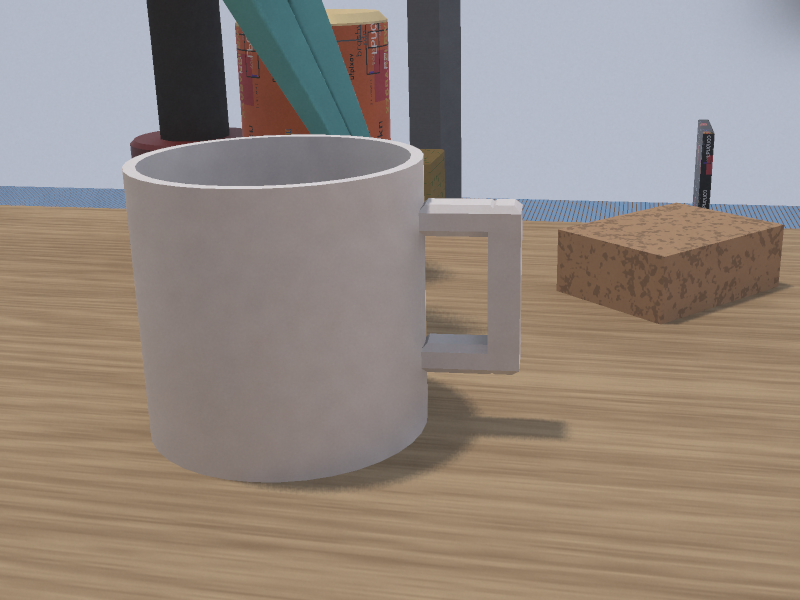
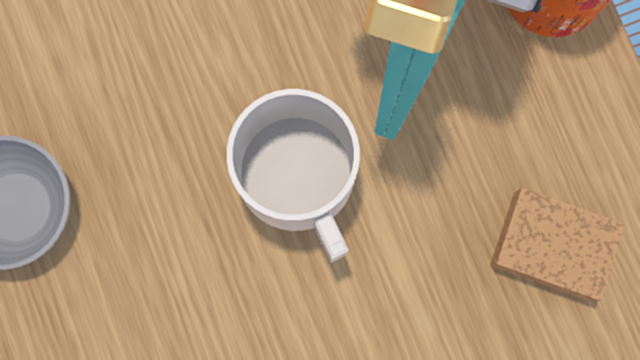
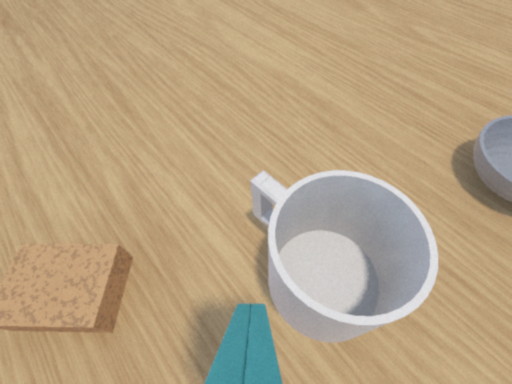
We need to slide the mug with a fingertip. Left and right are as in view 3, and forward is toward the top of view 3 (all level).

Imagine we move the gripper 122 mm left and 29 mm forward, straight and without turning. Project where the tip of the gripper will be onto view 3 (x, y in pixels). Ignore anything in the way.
(35, 256)

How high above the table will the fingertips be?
67 mm

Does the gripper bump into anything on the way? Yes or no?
No
